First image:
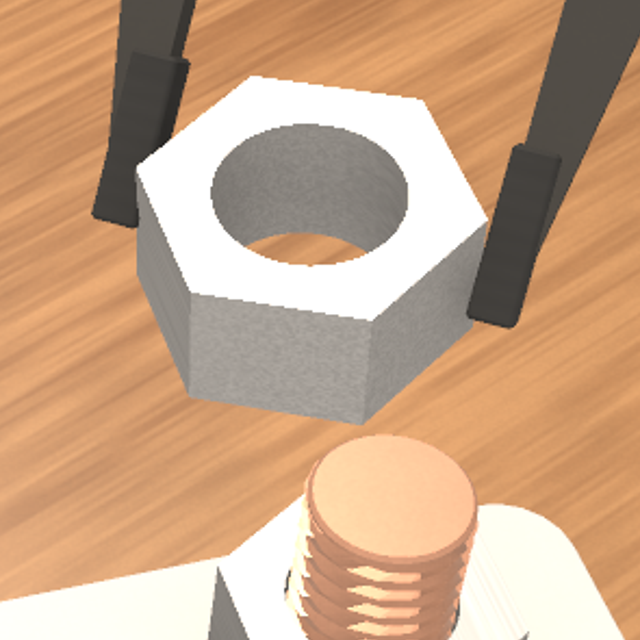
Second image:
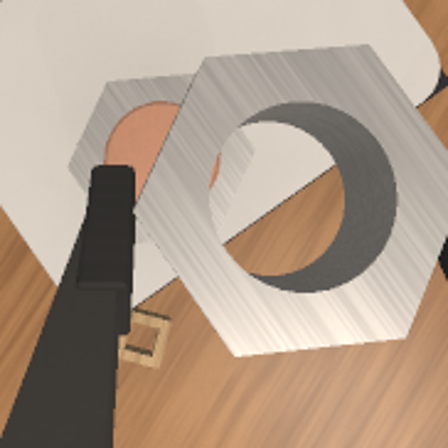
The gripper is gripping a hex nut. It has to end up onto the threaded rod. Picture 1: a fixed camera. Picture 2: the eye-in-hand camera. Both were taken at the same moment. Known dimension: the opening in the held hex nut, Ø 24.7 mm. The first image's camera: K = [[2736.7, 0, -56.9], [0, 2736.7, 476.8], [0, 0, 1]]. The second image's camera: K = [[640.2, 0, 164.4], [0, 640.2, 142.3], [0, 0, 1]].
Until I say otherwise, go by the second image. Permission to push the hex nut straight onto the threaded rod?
Not yet. Swing the hex nut's back end 2.8° to the left and 4.2° toward the bottom of the picture, pivoting on its leading end. Move the hex nut 17 mm to the left and 6 mm toward the top of the picture. Then slide it straight on.

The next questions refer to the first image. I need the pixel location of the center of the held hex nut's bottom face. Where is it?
x=302, y=302

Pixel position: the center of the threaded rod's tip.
x=393, y=494

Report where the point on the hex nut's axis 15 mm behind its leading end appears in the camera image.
x=307, y=223

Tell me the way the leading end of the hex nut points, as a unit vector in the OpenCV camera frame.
[0.06, 0.62, 0.78]

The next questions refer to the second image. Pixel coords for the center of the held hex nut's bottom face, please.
x=269, y=197

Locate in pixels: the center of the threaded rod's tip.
x=161, y=158

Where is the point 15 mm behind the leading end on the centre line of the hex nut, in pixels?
x=293, y=196

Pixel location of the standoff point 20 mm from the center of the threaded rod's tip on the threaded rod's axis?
x=162, y=158

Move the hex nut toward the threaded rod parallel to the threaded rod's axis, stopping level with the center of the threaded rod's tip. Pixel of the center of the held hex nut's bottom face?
x=248, y=190

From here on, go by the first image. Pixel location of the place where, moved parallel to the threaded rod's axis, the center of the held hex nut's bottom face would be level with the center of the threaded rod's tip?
x=283, y=428

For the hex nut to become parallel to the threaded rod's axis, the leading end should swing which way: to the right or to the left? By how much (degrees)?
Left, 3.3°

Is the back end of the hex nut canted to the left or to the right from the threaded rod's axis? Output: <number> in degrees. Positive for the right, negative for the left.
-3.3

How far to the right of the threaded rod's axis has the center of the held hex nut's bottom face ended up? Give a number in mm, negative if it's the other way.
-16

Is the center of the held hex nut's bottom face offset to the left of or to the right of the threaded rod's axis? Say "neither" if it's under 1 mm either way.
Left

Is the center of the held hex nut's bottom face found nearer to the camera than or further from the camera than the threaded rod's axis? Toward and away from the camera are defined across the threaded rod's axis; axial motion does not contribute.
Further

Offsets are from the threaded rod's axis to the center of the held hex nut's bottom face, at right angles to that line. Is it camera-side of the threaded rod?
No.
